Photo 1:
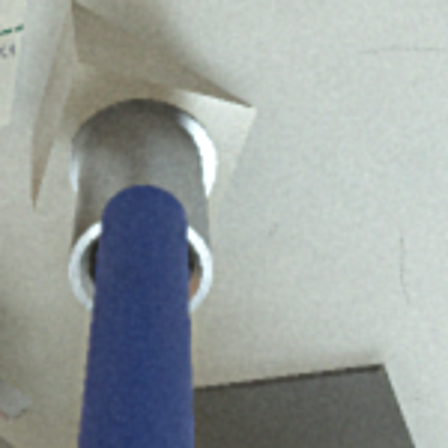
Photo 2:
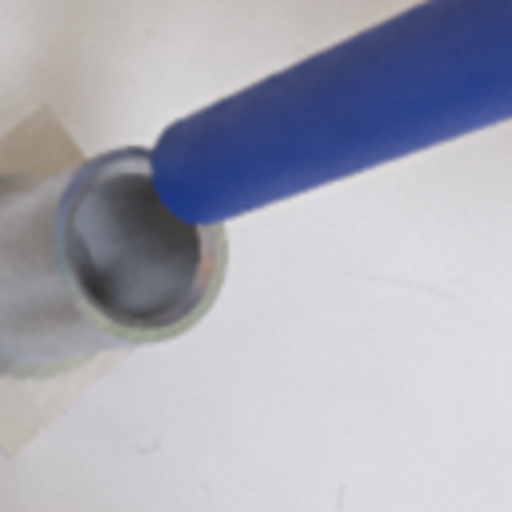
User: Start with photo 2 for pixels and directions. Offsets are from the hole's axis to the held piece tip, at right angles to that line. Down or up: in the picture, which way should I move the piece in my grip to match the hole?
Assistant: down
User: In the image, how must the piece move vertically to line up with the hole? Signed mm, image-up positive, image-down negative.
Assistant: -5 mm
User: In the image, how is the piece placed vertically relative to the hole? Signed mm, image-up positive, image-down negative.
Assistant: +5 mm
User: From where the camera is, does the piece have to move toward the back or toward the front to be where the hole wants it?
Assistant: front
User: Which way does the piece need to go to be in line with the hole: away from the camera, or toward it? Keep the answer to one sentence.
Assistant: It needs to go toward the camera.
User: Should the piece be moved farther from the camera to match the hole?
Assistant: No
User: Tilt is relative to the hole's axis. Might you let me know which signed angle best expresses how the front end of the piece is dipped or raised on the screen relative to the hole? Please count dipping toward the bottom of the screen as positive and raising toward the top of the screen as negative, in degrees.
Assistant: +2°
